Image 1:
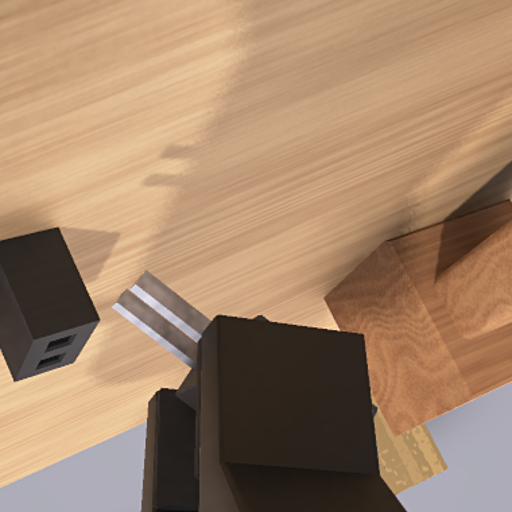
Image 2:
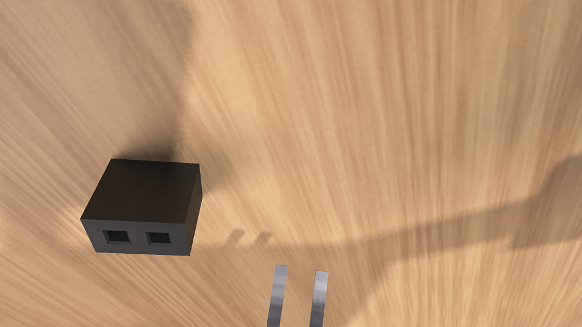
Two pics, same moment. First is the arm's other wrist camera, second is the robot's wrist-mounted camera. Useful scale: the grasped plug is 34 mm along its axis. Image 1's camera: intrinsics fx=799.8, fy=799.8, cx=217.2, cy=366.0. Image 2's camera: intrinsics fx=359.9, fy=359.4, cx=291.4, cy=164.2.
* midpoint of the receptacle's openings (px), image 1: [55, 352]
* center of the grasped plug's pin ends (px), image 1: [128, 289]
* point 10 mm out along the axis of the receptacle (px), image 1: [79, 408]
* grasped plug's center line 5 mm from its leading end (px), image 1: [159, 313]
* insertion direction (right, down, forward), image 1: [-0.42, -0.89, 0.18]
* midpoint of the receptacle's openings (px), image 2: [138, 238]
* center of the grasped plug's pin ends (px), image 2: [301, 268]
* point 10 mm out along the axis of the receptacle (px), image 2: [121, 285]
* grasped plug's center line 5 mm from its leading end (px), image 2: [298, 294]
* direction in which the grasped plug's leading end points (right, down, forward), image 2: [0.14, -0.96, 0.23]
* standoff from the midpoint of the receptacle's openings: 4.6 mm
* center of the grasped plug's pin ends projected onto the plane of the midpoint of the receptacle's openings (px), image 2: [300, 248]
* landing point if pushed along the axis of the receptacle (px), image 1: [113, 257]
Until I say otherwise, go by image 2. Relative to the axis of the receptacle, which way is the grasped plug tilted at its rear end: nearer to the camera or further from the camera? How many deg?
further, 35°
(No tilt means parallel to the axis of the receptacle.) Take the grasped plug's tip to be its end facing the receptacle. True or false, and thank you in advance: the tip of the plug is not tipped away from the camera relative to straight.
True
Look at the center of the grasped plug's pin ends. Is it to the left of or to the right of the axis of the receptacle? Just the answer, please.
right
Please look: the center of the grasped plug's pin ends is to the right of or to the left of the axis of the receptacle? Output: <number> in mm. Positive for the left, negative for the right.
-32.4
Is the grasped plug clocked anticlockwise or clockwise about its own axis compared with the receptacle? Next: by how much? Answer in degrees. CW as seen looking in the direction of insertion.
anticlockwise, 5°
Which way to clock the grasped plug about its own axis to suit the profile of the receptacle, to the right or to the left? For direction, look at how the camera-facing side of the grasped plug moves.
right
